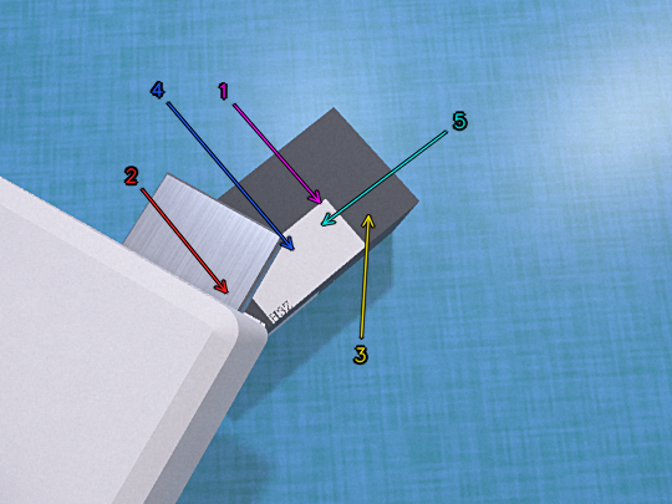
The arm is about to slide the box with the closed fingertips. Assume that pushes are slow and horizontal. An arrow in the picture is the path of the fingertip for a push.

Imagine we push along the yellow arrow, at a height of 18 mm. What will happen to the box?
It slides, and turns counterclockwise by about 20° (seen from above).

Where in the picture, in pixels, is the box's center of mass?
(284, 243)

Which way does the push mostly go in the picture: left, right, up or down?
up

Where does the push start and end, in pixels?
From (361, 337) to (368, 216)
